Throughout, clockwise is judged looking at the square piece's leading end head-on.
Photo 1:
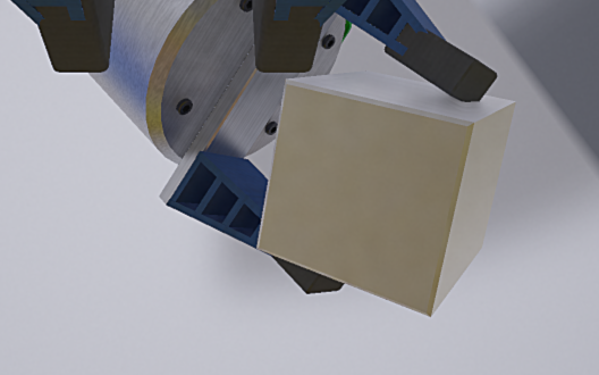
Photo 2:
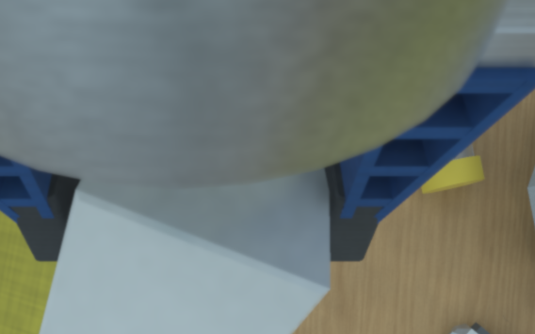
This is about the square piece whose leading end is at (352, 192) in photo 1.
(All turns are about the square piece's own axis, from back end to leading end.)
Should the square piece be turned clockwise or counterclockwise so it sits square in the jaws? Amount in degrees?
clockwise, 21.7°
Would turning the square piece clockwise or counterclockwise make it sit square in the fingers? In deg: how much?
clockwise, 21.7°
